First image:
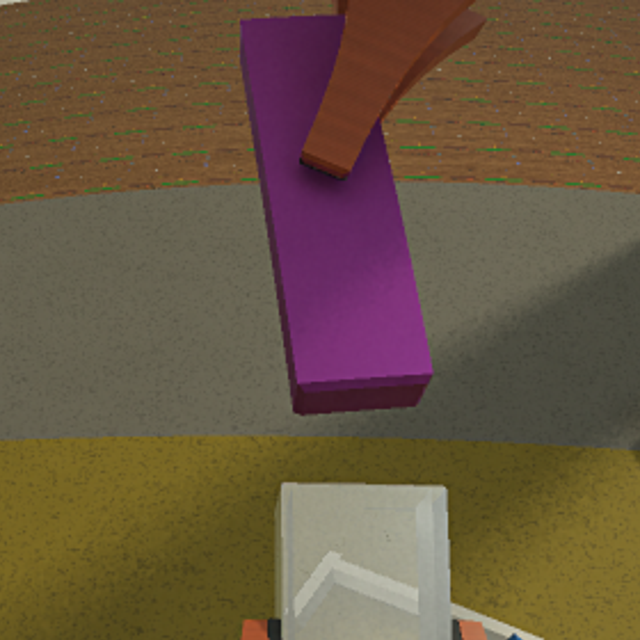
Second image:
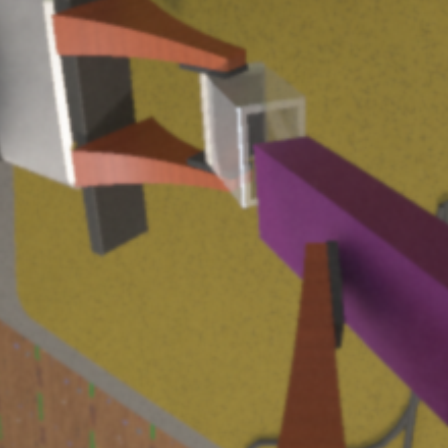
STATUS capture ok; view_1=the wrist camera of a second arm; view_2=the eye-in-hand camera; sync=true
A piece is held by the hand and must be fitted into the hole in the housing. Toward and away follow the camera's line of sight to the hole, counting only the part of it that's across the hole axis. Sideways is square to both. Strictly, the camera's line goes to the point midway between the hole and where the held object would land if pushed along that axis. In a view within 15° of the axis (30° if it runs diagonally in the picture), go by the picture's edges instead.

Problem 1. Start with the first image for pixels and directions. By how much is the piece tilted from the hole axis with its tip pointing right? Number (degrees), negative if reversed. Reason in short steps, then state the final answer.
Tip at (362, 399)
50 mm back along its center line: (316, 142)
If it were straight, that would be at (347, 139)
The difference has a component of 30.6 px left
At about 5.78 px/mm, that's 30.6 / 5.78 = 5.3 mm
Its back end leans asin(5.3 / 50) = 6° that way, so its tip points right
So: 6
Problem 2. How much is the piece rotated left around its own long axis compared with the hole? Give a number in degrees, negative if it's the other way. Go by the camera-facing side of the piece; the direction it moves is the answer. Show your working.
Across its tip, its midline runs from (303, 404) to (420, 395)
Matched to the hole, that would run from (303, 404) to (420, 396)
So it's rolled about 1° left
So: 1
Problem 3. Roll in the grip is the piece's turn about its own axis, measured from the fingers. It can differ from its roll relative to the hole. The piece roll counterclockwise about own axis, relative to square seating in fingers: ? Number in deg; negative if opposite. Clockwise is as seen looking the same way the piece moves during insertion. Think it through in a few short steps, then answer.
Across its tip, its midline runs from (303, 404) to (420, 395)
Square in the fingers, that would run from (303, 405) to (420, 394)
So it's rolled about 2° counterclockwise
So: 2
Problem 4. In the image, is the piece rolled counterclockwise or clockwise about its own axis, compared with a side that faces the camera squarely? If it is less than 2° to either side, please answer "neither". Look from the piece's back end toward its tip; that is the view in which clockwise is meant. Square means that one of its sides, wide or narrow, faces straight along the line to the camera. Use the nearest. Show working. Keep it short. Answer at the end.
Across its tip, its midline runs from (303, 404) to (420, 395)
Square to the camera, that would run from (303, 408) to (421, 391)
So it's rolled about 10° counterclockwise
So: Counterclockwise
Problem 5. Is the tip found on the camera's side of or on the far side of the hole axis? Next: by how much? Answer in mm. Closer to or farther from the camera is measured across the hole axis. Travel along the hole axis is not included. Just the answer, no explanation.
Camera's side, 3.8 mm
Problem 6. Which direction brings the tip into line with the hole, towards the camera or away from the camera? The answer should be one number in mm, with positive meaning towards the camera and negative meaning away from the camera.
-3.8
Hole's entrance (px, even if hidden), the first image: (357, 497)
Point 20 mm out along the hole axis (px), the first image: (352, 378)
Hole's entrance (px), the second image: (274, 153)
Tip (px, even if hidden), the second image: (281, 185)
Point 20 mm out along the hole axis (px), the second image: (308, 188)
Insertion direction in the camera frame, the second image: [-0.34, -0.49, 0.80]
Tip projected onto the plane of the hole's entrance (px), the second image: (257, 159)
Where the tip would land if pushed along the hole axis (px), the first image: (365, 490)
